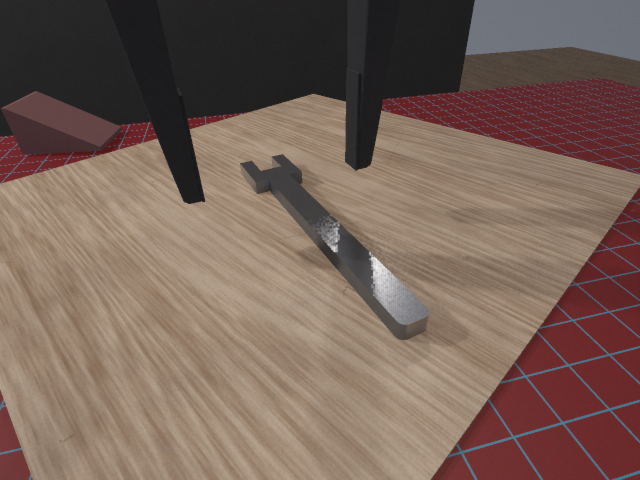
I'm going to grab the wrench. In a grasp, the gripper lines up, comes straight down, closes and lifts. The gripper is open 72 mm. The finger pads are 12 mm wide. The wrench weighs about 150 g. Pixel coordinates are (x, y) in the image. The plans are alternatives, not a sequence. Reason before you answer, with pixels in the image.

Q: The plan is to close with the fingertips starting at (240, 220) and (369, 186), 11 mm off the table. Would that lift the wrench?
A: Way in: clear.
Between the pads: nothing. They close 3 mm short of it.
Answer: No.

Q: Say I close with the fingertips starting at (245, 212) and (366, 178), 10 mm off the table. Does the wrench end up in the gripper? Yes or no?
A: Way in: clear.
Between the pads: nothing. They close 2 mm short of it.
Answer: No

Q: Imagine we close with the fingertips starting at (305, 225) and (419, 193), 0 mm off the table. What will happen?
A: Way in: a finger hits the wrench at (309, 219).
Answer: A finger hits the wrench on the way in.

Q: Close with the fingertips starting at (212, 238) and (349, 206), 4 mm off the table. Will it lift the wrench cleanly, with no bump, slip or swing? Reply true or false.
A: Way in: clear.
The fingers overlap it by 4 mm from their tips.
Width at the pads: 13 mm
Once gripped, the pads press on it head-on.
Weight: about 150 g
Center of mass: (309, 214), 2 mm horizontally from the middle of where it's gripped
The pads can hold that.
Answer: true

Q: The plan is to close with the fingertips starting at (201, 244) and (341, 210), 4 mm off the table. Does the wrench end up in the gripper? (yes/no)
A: Way in: clear.
The fingers overlap it by 4 mm from their tips.
Width at the pads: 13 mm
Once gripped, the pads press on it head-on.
Weight: about 150 g
Center of mass: (309, 214), 4 mm horizontally from the middle of where it's gripped
The pads can hold that.
Answer: yes

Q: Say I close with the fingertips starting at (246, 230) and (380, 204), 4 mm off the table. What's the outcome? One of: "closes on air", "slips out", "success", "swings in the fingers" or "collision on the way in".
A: Way in: clear.
The fingers overlap it by 3 mm from their tips.
Width at the pads: 14 mm
Once gripped, the pads press on it head-on.
Weight: about 150 g
Center of mass: (309, 214), 4 mm horizontally from the middle of where it's gripped
The pads can hold that.
Answer: success
